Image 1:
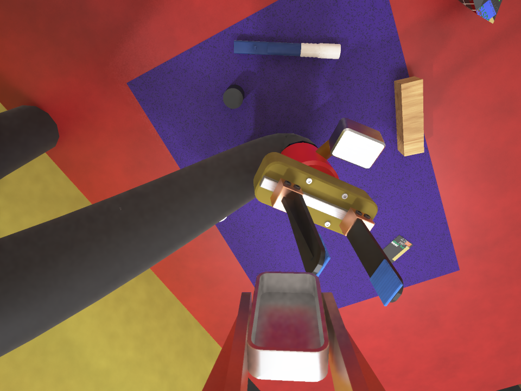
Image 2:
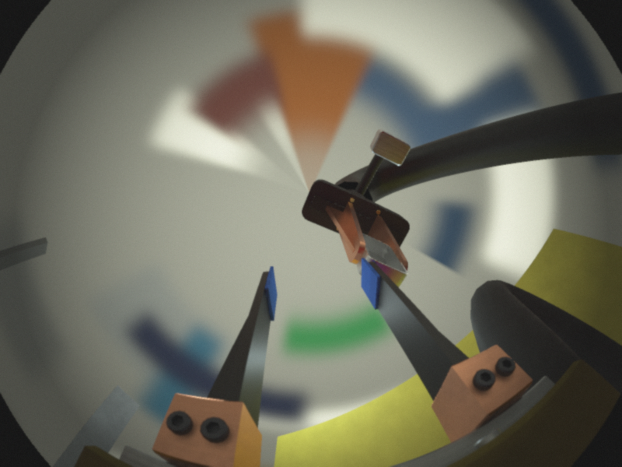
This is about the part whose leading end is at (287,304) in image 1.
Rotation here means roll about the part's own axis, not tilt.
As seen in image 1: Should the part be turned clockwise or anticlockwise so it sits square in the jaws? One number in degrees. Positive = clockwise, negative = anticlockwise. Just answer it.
-3
